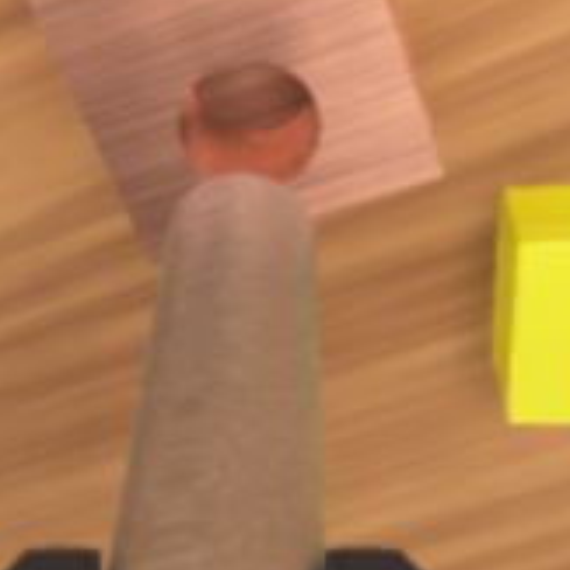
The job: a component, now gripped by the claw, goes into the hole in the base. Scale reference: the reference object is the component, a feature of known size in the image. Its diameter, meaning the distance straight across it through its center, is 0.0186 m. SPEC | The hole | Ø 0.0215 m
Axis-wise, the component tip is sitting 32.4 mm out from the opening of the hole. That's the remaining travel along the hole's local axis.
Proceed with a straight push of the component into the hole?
Yes. It's lined up and straight, so push it straight in.
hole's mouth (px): [249, 127]
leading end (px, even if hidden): [242, 232]
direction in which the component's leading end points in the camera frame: [0.06, -0.48, 0.87]
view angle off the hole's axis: 24 deg
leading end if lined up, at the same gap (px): [242, 229]
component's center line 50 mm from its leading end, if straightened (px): [224, 486]
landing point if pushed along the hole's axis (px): [249, 129]
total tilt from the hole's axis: 0 deg
